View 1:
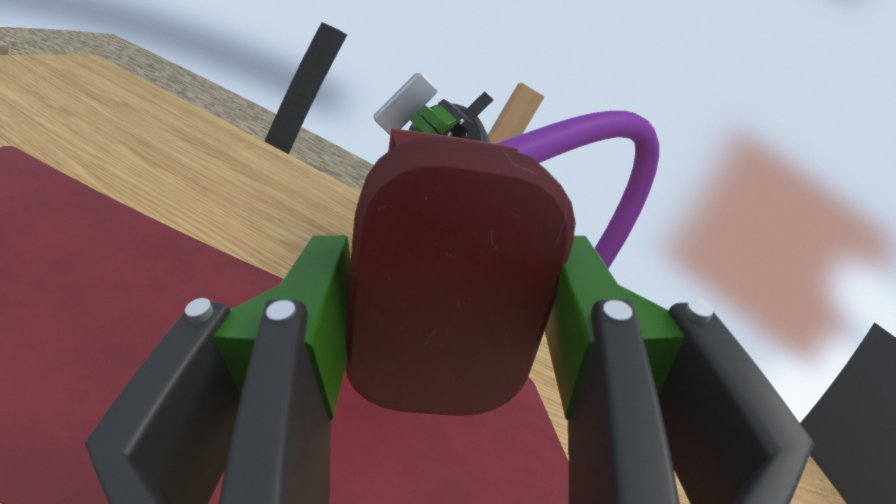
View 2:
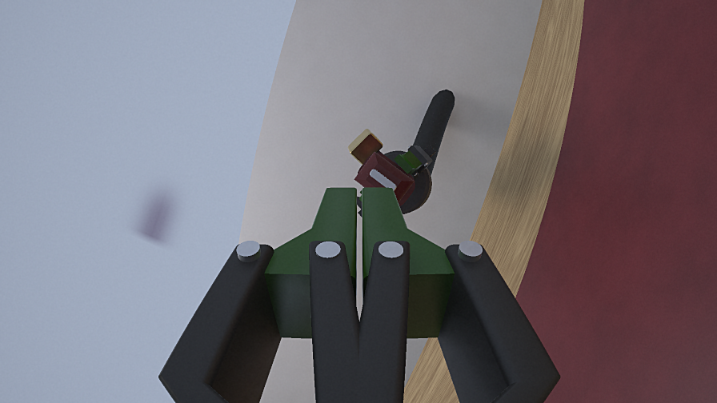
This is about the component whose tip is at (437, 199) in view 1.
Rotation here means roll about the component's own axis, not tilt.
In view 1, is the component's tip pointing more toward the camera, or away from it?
Away
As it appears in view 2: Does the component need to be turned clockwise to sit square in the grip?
Yes
